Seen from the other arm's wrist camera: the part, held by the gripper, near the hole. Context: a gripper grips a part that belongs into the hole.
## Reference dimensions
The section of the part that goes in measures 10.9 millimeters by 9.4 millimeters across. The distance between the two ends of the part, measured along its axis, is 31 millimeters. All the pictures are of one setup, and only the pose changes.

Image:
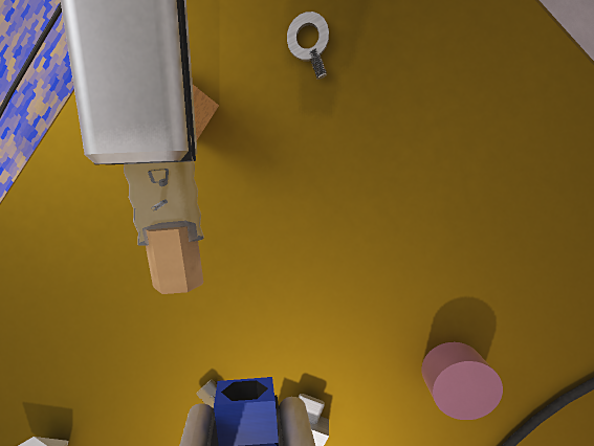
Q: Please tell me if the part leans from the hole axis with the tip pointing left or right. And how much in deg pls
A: right, 1°
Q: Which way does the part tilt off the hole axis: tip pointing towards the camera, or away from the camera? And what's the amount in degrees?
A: away, 5°
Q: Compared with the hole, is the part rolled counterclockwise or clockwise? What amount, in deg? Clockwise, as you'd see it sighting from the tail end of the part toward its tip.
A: clockwise, 1°
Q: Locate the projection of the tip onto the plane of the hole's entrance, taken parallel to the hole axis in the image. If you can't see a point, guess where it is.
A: [194, 398]
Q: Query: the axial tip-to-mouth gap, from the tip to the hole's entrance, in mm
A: 27 mm

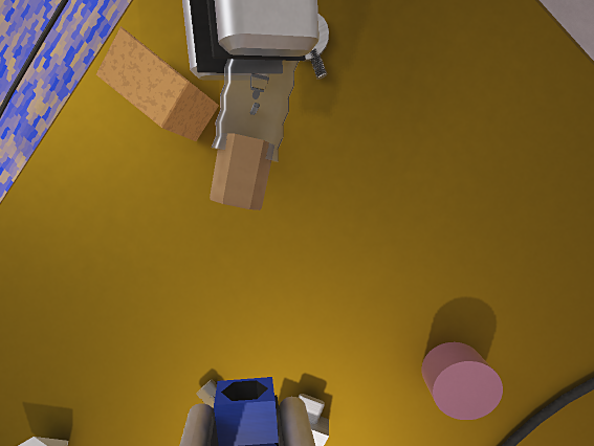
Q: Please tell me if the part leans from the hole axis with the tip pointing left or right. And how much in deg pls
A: left, 17°
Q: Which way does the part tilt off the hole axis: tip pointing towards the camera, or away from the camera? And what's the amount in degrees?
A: away, 1°
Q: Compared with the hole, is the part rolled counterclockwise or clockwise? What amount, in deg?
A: counterclockwise, 4°
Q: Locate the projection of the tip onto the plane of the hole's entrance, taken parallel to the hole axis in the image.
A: [252, 389]
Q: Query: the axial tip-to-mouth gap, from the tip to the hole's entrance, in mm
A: 42 mm

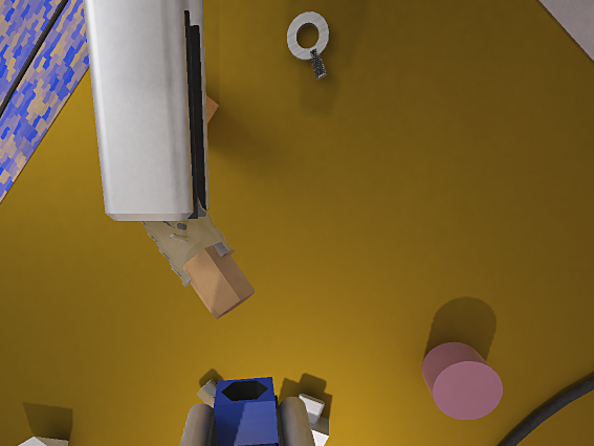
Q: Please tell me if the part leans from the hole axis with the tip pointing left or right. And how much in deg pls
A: right, 29°
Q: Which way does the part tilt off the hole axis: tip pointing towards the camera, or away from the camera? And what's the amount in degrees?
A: towards, 20°
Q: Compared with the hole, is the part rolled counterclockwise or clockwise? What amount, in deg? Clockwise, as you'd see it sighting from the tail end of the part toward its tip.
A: clockwise, 7°
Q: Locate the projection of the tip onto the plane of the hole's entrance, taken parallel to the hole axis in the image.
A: [244, 395]
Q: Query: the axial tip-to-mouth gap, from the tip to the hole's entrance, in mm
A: 21 mm

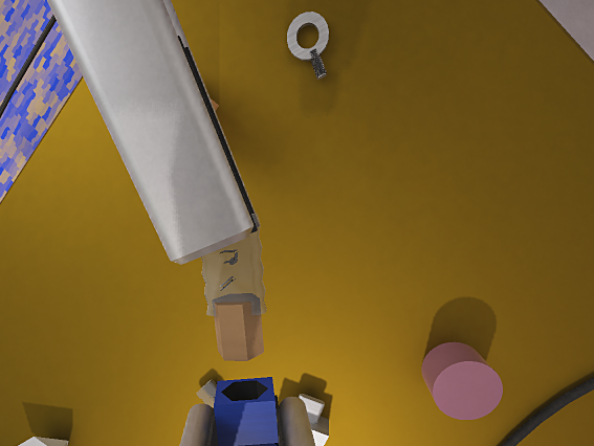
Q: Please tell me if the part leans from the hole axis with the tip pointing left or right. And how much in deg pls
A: 0°
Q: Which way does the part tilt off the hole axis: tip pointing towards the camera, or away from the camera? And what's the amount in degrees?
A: 0°
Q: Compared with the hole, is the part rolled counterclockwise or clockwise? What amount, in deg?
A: clockwise, 13°
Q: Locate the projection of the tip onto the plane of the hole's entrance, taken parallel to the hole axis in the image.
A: [244, 390]
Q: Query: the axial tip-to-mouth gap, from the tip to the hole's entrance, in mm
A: 9 mm

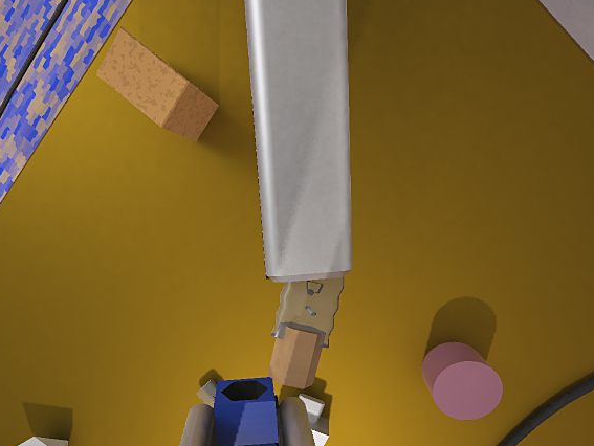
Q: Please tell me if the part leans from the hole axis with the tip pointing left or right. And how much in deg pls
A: left, 17°
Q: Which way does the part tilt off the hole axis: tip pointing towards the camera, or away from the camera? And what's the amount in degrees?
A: towards, 8°
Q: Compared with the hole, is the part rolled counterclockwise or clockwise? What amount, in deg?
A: clockwise, 1°
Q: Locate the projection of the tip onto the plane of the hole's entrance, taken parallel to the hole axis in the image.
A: [290, 386]
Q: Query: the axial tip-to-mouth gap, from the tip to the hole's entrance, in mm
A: 2 mm

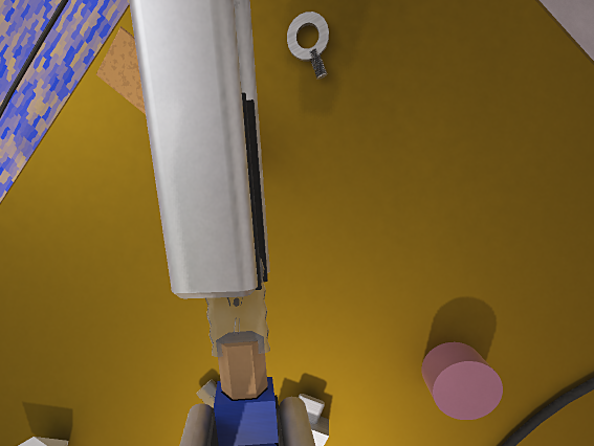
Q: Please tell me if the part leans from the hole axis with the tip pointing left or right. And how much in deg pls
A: 0°
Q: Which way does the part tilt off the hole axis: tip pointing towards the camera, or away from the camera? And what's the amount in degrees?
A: 0°
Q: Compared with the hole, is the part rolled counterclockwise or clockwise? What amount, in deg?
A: 0°
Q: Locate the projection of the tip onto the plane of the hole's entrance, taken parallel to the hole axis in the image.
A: [244, 390]
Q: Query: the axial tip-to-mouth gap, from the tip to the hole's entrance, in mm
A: 0 mm
